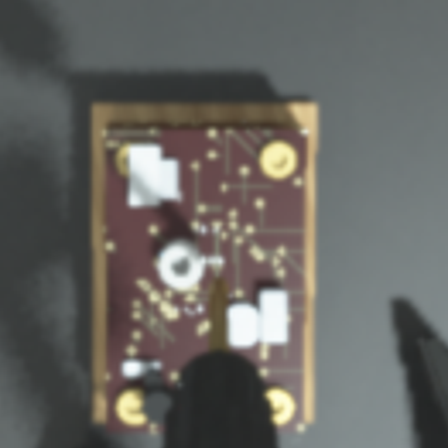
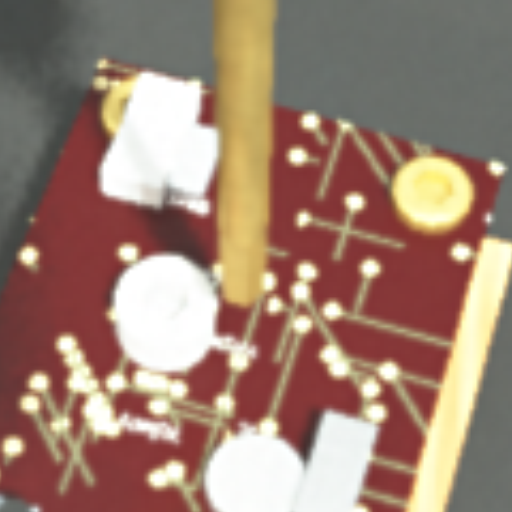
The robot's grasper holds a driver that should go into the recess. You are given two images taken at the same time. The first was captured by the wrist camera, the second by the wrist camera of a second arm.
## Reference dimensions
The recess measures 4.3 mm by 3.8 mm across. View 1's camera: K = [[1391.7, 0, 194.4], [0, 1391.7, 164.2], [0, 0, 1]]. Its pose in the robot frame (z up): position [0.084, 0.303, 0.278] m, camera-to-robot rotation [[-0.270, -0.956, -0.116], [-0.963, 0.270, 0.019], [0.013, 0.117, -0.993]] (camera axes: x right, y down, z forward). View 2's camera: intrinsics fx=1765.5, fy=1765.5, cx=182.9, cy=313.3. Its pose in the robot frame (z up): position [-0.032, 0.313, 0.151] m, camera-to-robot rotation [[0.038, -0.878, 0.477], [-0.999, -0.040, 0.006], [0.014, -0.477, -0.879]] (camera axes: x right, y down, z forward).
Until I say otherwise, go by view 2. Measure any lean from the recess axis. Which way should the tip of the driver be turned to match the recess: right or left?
Left
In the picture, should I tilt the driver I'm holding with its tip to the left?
Yes
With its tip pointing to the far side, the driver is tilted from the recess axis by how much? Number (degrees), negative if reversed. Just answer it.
2
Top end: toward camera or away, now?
toward
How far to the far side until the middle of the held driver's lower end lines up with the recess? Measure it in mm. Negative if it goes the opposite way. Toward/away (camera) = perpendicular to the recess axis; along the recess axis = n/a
3.6
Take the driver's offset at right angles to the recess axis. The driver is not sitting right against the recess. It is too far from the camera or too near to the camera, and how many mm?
Too near to the camera, by 3.6 mm.
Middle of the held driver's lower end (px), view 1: (218, 285)
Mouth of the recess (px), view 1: (181, 266)
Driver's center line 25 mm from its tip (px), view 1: (219, 325)
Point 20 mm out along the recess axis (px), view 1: (181, 288)
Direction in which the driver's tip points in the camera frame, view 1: [0.01, -0.17, 0.99]
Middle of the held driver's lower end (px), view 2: (242, 287)
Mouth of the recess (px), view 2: (165, 297)
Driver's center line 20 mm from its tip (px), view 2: (243, 150)
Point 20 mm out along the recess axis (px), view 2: (167, 161)
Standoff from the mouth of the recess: 8.5 mm
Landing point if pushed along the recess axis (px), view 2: (237, 339)
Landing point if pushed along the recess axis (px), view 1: (217, 276)
